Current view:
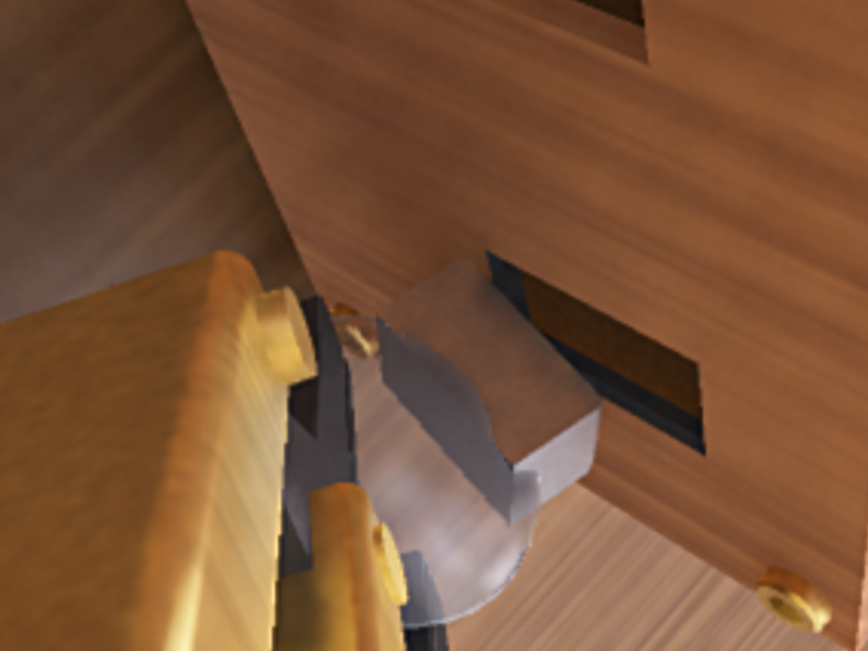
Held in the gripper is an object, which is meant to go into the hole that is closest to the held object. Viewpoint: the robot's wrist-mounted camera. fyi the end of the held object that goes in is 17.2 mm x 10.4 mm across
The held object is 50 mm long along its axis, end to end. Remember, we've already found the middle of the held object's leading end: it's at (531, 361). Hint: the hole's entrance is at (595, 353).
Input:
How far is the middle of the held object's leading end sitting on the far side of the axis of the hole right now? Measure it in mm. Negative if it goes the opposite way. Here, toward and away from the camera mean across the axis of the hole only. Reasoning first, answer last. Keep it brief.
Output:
Leading end at (531, 361), hole at (595, 353)
Gap along the axis ≈ 2.6 mm
Pushed straight in, it lands at (552, 338)
Its miss has a component of 17.7 px away from the camera
Scale that way ≈ 5.06 px/mm
Offset = 17.7 / 5.06 = 3.5 mm
So: 3.5

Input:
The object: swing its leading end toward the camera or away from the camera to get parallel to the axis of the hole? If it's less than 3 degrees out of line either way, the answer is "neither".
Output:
neither

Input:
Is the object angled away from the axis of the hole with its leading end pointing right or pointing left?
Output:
right

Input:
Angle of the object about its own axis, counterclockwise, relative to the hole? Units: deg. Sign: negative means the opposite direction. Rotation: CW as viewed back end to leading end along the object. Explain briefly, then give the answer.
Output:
Across its leading end, its midline runs from (468, 294) to (598, 431)
Matched to the hole, that would run from (469, 305) to (598, 422)
So it's rolled about 10° clockwise
So: -10

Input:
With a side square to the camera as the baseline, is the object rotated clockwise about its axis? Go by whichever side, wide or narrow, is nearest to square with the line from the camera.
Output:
no

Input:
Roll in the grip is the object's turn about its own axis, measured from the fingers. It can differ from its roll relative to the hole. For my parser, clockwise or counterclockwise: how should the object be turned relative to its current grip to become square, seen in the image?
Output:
counterclockwise

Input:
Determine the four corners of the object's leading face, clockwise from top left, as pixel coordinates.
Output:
(468, 259), (603, 399), (593, 461), (468, 328)

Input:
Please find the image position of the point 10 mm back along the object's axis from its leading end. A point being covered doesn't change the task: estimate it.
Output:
(431, 428)

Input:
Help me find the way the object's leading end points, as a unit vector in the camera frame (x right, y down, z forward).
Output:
[0.82, -0.55, 0.16]

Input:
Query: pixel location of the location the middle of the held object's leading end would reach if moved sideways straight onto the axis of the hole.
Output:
(574, 376)

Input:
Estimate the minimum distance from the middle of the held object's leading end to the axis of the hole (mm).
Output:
4.8 mm
